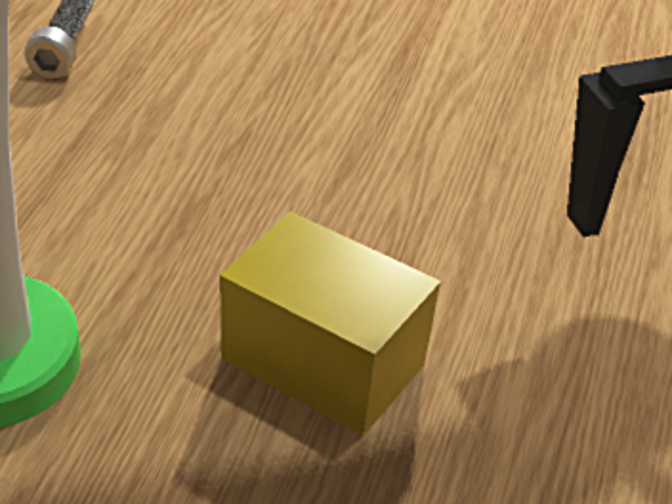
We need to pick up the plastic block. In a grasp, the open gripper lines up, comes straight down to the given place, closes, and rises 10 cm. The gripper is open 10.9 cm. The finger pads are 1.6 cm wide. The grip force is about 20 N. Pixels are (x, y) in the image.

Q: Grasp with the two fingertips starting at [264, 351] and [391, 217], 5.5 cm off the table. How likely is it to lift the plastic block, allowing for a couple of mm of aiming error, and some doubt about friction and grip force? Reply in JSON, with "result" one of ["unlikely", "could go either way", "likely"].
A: {"result": "could go either way"}
